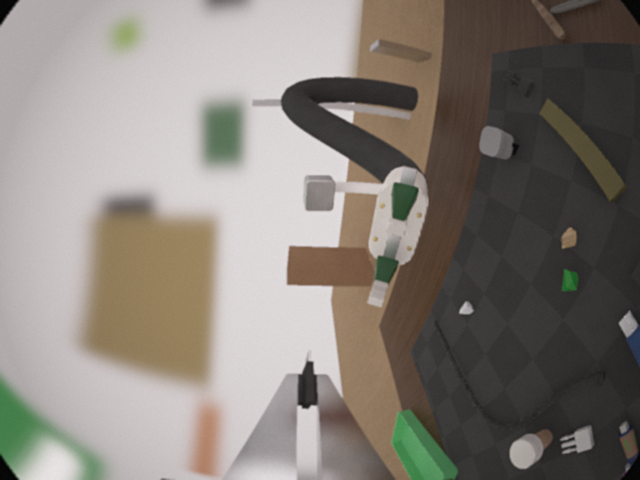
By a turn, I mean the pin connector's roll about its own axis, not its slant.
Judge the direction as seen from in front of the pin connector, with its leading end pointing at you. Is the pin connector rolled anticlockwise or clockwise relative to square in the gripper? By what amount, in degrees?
8° anticlockwise

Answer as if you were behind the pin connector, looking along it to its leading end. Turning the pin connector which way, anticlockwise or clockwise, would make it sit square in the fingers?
Anticlockwise
